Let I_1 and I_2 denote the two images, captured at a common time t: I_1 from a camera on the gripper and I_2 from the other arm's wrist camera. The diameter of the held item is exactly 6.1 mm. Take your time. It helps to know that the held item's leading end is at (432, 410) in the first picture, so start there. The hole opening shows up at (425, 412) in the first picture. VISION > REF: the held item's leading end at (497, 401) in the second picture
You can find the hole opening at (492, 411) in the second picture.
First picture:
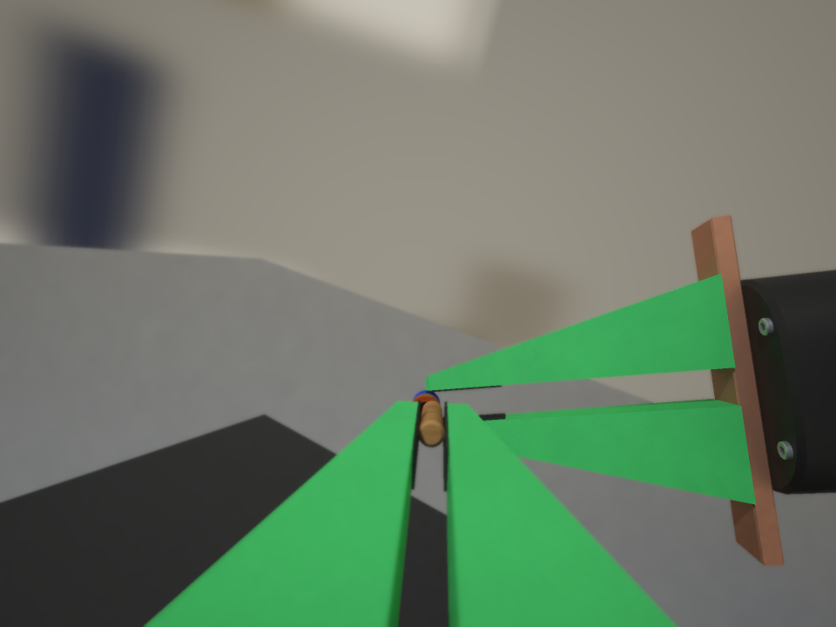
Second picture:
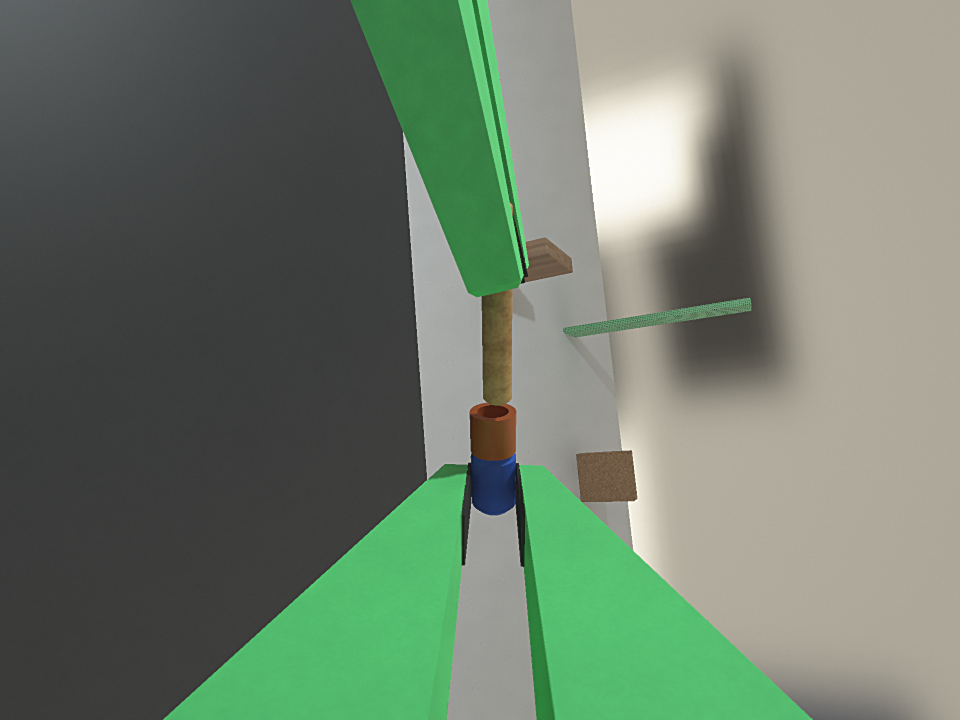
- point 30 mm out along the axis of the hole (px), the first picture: (422, 429)
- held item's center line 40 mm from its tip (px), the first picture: (431, 434)
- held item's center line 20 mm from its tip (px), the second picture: (497, 308)
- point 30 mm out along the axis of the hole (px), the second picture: (491, 273)
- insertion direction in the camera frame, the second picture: [0.02, 0.95, 0.32]
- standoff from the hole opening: 3.4 mm
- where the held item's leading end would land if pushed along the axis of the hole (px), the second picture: (497, 415)
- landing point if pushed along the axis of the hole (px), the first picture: (432, 408)
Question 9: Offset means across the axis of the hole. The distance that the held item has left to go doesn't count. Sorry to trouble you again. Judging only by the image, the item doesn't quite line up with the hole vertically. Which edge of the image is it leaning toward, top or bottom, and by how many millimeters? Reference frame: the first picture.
Top, 1.2 mm
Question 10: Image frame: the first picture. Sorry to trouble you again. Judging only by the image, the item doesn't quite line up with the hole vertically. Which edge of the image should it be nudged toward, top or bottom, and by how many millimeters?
Bottom, 1.2 mm
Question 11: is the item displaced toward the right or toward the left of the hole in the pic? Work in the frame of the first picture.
toward the right
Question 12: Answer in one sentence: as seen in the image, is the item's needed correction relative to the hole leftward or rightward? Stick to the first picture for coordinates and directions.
Its needed correction is leftward.
